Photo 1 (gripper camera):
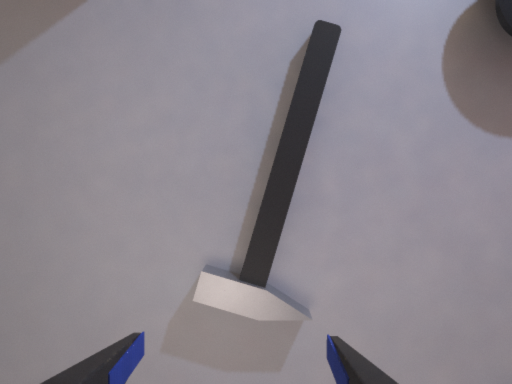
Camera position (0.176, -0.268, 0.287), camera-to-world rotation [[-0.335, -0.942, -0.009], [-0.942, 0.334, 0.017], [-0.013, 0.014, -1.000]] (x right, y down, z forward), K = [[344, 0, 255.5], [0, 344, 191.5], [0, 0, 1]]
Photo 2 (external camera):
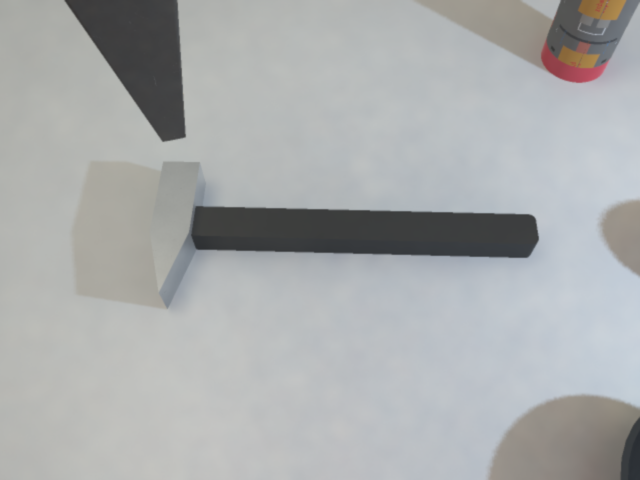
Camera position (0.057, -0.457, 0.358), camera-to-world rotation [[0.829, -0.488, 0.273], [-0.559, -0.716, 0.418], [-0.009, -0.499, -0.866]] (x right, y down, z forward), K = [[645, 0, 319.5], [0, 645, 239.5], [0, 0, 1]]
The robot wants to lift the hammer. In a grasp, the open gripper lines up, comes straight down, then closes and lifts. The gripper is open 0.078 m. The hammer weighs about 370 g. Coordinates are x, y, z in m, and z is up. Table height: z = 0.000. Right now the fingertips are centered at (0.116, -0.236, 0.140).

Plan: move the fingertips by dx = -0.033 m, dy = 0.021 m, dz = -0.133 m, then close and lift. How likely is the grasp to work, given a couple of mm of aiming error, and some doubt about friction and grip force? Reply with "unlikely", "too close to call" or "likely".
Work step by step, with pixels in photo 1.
Open fingertips: (188, 315) and (283, 317)
Their height above the table: 0.007 m
Way in: a finger hits the hammer at (285, 320).
Answer: unlikely
